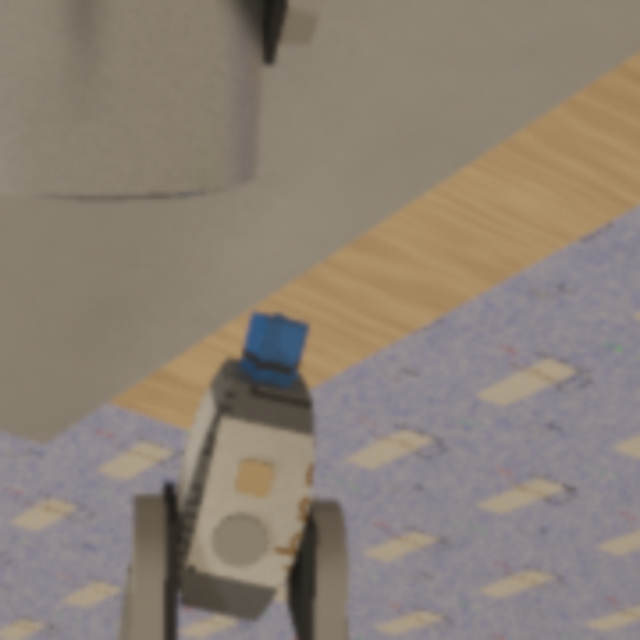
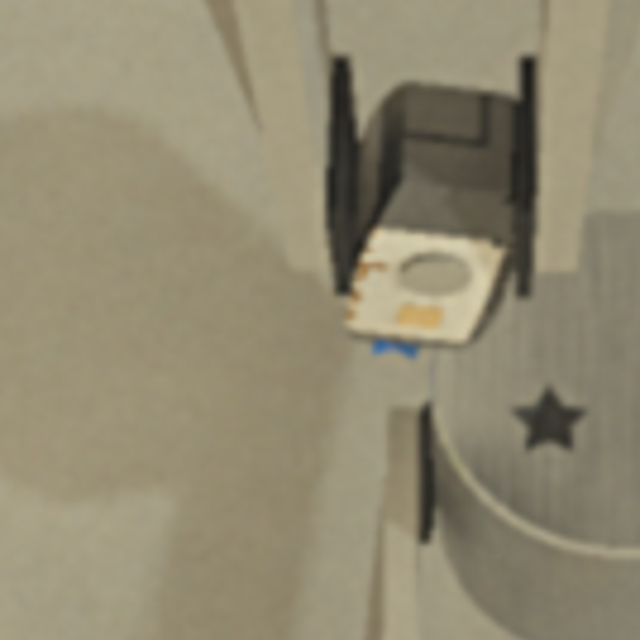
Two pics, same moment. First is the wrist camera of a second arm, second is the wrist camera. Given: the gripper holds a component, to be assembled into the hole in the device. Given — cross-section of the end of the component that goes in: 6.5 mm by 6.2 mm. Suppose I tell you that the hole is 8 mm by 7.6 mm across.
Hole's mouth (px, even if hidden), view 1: (148, 181)
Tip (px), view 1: (282, 319)
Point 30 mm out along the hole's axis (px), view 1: (142, 453)
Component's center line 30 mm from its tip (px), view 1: (220, 574)
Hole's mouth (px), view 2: (549, 421)
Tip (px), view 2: (394, 332)
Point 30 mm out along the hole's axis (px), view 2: (561, 270)
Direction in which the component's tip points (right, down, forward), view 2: [-0.16, 0.39, 0.91]
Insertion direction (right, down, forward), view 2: [0.03, 0.40, 0.92]
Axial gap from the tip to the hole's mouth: 15 mm
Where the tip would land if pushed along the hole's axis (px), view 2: (399, 403)
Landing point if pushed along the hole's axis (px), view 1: (287, 182)
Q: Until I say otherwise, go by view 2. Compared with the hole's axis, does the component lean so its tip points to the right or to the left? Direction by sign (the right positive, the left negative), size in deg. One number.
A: -11
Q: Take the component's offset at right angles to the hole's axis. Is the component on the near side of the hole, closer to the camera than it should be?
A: No
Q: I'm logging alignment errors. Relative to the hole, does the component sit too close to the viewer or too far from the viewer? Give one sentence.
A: It sits too far from the viewer.
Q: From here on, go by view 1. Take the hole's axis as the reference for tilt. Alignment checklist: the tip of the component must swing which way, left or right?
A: left
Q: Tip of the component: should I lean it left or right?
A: Left.
